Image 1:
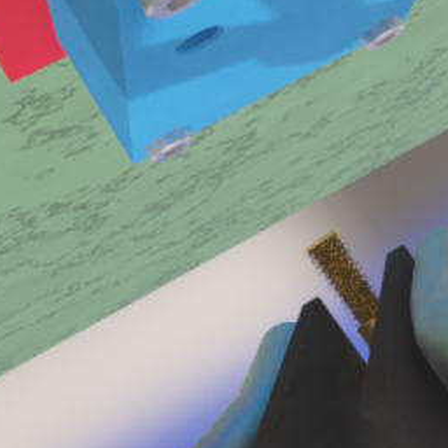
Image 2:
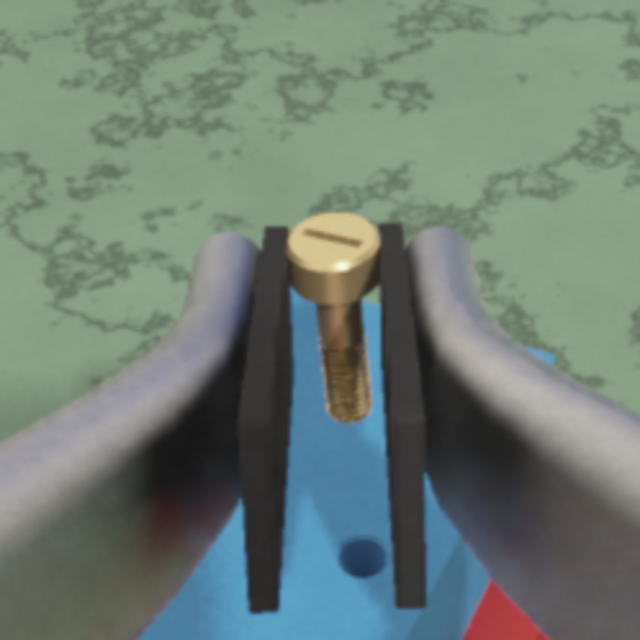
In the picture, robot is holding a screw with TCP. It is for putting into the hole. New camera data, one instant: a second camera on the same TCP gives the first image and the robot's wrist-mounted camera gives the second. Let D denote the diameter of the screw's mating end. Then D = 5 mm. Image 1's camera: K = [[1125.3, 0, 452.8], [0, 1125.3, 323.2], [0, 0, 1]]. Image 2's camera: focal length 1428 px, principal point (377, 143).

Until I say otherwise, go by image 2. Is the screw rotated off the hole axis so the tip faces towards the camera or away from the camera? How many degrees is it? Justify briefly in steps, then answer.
If it were straight, the screw would be seen about 46° from end-on
It's seen about 47° from end-on
Its rear end leans 47 - 46 = 1° away from the camera, so its tip points towards the camera
Answer: Towards, 1°

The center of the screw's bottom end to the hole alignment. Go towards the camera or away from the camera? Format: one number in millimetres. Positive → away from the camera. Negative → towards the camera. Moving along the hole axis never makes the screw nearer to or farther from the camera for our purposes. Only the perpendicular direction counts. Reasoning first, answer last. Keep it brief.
Image 2: tip at (350, 408), hole at (362, 556)
Image 1: tip at (320, 240), hole at (199, 41)
Let g be the gap along the axis, d the offset away from image 2's camera, and s the offset to the right in image 2
s ≈ -1.0 mm
In image 2 it looks 15.4 mm out along the axis: 0.65 g + 0.76 d = 15.4
In image 1 it looks 25.4 mm out along the axis: 0.96 g + 0.26 d + 0.07 s = 25.4
Solving: g = 27.4 mm, d = -3.2 mm
Answer: +3.2

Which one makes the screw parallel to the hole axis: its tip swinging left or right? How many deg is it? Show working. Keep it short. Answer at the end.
Tip at (350, 408)
20 mm back along its center line: (334, 262)
If it were straight, that would be at (345, 263)
The difference has a component of 11.2 px left
At about 9.93 px/mm, that's 11.2 / 9.93 = 1.1 mm
Its rear end leans asin(1.1 / 20) = 3° that way, so its tip points right
Answer: Left, 3°
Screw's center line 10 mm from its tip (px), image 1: (369, 312)
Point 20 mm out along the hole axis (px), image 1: (288, 190)
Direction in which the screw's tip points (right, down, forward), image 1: [-0.56, -0.83, -0.05]
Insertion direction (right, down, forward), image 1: [-0.51, -0.86, -0.05]
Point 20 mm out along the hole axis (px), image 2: (359, 436)
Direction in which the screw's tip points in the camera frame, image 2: [0.07, 0.84, 0.54]
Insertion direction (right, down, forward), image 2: [0.01, 0.83, 0.55]
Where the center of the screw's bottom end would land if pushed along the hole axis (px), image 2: (354, 575)
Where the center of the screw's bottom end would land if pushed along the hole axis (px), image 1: (196, 33)

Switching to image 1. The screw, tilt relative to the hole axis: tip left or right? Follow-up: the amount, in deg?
Left, 3°
